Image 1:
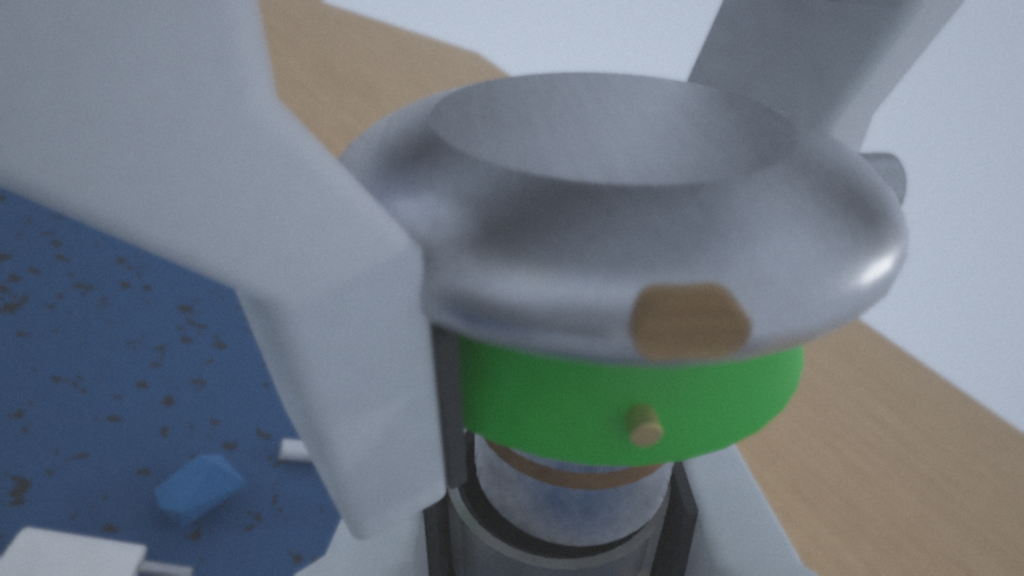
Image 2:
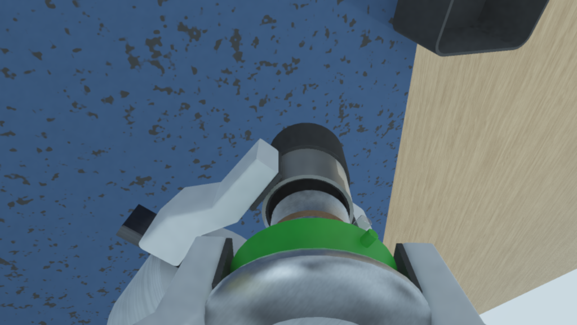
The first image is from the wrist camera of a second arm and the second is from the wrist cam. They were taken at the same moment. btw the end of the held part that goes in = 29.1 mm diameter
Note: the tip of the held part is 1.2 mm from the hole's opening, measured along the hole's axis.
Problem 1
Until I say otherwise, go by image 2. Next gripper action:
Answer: Move the held part 1 mm left and 2 mm towards the camera. Then guide it straight in.
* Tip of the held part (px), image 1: (570, 463)
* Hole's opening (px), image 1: (557, 462)
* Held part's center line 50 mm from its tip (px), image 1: (604, 147)
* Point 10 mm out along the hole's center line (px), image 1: (561, 417)
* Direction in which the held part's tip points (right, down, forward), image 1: [-0.01, 0.83, 0.55]
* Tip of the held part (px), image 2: (309, 220)
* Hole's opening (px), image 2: (307, 214)
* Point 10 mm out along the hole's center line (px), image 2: (308, 231)
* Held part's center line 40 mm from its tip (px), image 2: (313, 315)
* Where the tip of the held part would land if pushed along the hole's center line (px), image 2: (309, 218)
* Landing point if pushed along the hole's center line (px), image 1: (569, 468)
